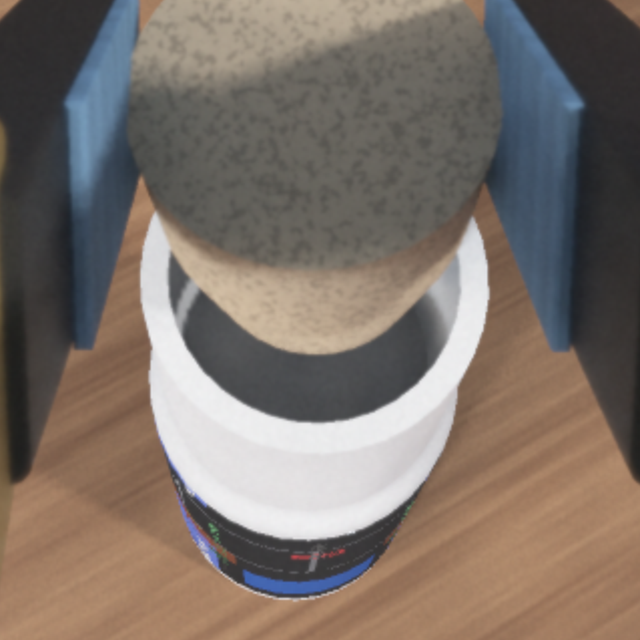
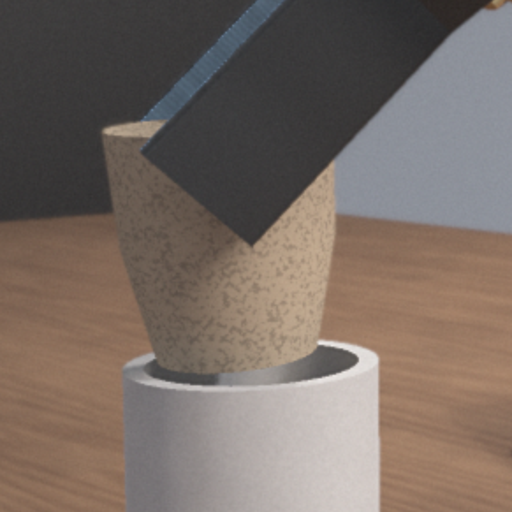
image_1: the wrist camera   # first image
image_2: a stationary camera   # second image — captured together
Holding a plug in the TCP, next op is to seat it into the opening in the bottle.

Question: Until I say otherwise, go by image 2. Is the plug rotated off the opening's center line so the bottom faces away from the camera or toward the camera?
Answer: Away
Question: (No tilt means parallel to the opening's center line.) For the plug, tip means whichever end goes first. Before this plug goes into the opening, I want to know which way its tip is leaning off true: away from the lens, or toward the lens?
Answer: Away from the lens
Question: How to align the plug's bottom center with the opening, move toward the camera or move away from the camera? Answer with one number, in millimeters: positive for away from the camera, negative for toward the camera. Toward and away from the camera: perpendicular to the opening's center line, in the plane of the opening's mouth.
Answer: 0.2
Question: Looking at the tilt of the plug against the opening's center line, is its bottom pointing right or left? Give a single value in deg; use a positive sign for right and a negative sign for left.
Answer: 3
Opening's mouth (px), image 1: [314, 272]
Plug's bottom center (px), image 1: [315, 246]
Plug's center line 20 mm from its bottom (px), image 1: [313, 171]
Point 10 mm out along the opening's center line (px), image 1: [317, 243]
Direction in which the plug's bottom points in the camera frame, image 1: [0.04, 0.55, 0.83]
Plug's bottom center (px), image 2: [238, 351]
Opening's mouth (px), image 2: [253, 362]
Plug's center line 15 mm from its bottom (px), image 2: [231, 261]
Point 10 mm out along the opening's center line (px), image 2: [252, 302]
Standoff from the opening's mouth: 2.0 mm
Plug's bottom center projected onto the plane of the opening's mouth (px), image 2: [238, 363]
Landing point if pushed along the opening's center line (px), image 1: [314, 252]
